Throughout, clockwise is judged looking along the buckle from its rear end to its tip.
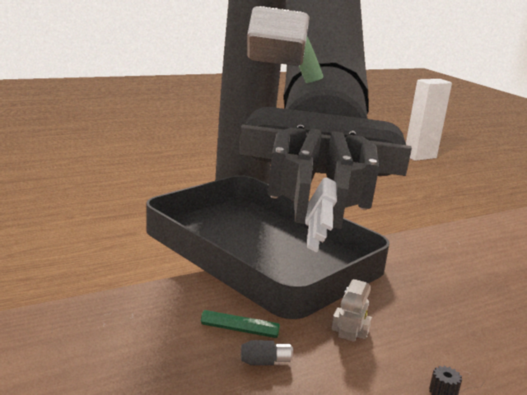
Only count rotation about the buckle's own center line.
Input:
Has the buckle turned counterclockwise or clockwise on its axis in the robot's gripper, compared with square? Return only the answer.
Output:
counterclockwise
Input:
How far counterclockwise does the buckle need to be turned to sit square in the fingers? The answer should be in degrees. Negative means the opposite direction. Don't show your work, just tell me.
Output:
-21
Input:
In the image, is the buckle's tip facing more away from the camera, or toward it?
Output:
toward
